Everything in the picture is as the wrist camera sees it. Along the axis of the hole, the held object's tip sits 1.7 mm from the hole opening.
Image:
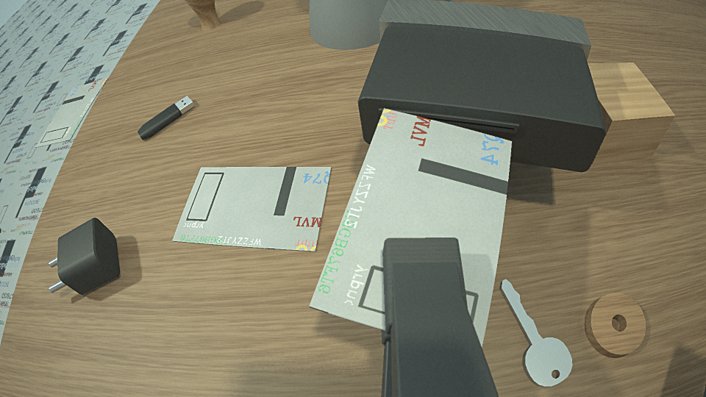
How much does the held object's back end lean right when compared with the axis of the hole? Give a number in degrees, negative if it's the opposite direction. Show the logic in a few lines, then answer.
Leading end at (448, 124)
50 mm back along its center line: (422, 230)
If it were straight, that would be at (432, 229)
The difference has a component of 9.4 px left
At about 3.0 px/mm, that's 9.4 / 3.0 = 3.1 mm
Its back end leans asin(3.1 / 50) = 4° that way, so its leading end points right
Answer: -4

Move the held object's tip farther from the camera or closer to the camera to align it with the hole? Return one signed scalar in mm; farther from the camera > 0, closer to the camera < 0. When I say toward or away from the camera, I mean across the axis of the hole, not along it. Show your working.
Leading end at (448, 124), hole at (448, 121)
Gap along the axis ≈ 1.7 mm
Pushed straight in, it lands at (448, 121)
Its miss has a component of 0.4 px farther from the camera
Scale that way ≈ 1.77 px/mm
Offset = 0.4 / 1.77 = 0.2 mm
Answer: -0.2

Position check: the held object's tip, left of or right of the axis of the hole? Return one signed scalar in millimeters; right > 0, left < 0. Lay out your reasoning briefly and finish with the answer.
Leading end at (448, 124), hole at (448, 121)
Gap along the axis ≈ 1.7 mm
Pushed straight in, it lands at (448, 121)
Its miss has a component of 0.2 px right
Scale that way ≈ 2.44 px/mm
Offset = 0.2 / 2.44 = 0.1 mm
Answer: 0.1

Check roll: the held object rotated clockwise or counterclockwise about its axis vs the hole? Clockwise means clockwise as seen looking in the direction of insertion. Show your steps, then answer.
Across its leading end, its midline runs from (387, 109) to (508, 140)
Matched to the hole, that would run from (387, 115) to (510, 135)
So it's rolled about 8° clockwise
Answer: Clockwise
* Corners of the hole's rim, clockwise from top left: (385, 113), (512, 127), (511, 130), (385, 115)
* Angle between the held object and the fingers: 18°
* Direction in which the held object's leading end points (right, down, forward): [0.30, -0.81, 0.49]
